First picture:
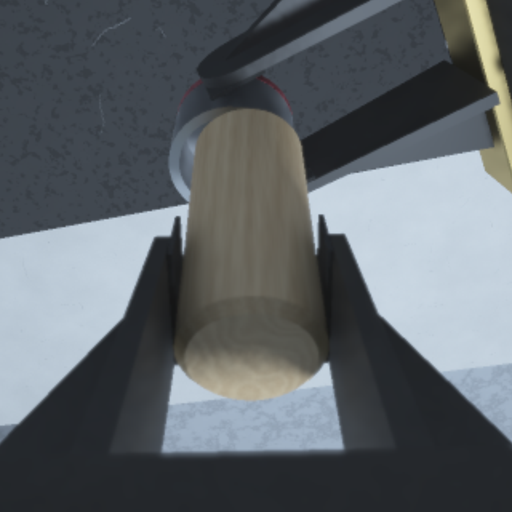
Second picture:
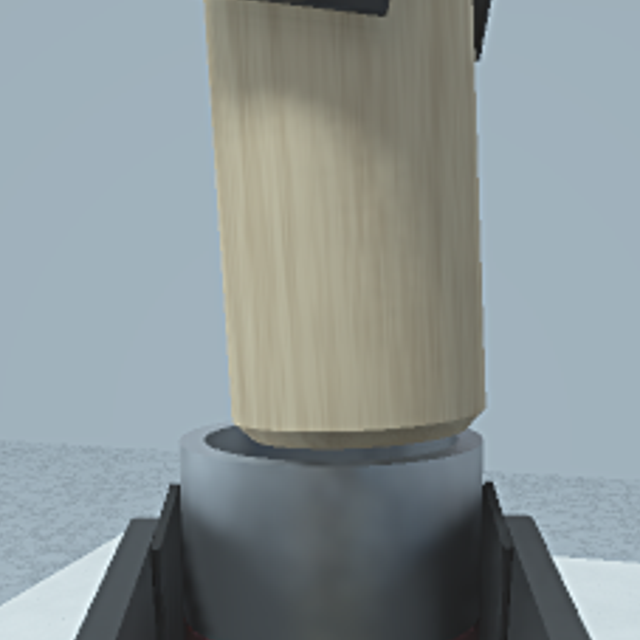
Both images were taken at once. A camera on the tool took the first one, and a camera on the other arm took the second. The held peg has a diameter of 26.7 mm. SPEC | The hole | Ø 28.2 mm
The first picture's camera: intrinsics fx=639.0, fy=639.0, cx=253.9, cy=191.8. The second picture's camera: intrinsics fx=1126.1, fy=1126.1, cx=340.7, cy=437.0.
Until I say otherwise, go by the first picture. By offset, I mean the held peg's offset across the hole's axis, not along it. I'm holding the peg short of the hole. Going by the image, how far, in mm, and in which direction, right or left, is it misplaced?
4 mm, right

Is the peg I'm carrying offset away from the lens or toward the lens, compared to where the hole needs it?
It's offset toward the lens.

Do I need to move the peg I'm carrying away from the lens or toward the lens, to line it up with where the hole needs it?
I need to move it away from the lens.

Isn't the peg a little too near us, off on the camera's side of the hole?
Yes

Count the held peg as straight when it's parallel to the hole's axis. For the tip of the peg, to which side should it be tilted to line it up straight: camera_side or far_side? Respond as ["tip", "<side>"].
["tip", "far_side"]

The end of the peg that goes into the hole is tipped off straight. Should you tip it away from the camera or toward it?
away

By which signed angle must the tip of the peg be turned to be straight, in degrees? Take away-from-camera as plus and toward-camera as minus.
+3°
